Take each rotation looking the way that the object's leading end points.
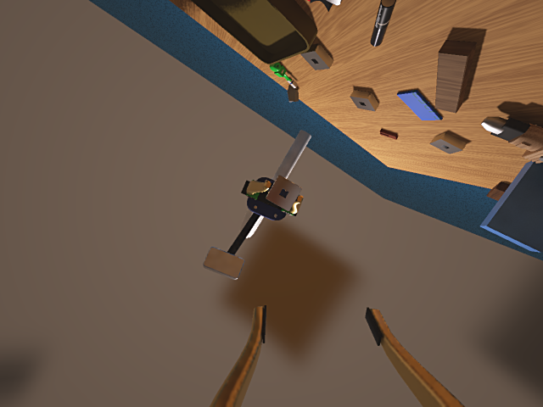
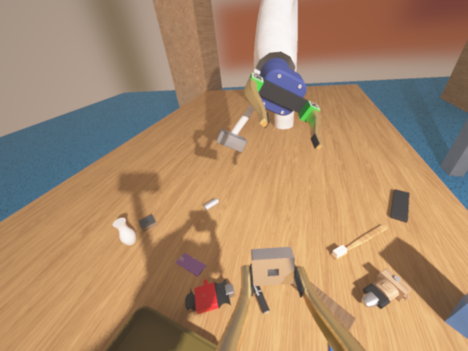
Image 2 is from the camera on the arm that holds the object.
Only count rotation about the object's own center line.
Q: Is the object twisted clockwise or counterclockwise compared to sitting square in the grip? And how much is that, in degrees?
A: counterclockwise, 6°
